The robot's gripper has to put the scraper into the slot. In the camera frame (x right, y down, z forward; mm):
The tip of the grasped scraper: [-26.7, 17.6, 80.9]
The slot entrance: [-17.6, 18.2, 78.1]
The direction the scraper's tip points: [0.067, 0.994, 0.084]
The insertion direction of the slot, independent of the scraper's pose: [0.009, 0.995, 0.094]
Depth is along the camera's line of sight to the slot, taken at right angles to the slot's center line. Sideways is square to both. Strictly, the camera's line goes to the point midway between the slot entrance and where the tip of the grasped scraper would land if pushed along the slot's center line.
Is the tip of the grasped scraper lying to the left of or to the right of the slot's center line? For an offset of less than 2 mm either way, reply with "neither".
left
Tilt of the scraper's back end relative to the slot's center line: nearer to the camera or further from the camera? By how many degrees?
further, 1 degree
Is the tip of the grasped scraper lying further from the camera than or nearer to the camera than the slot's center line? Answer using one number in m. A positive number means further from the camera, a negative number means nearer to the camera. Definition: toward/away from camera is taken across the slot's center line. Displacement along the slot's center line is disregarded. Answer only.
0.0052
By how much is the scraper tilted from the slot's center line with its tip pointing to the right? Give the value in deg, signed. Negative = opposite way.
3
